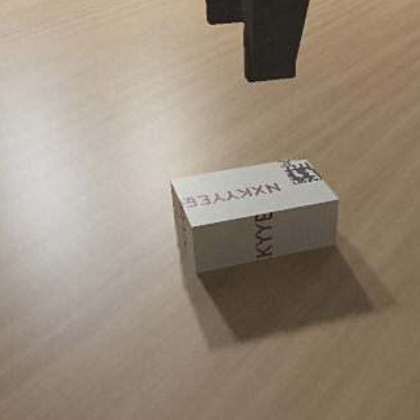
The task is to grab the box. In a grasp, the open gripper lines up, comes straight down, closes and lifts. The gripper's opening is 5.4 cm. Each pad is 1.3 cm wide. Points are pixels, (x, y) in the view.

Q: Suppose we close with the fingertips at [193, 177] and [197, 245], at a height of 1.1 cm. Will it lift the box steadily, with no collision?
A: No
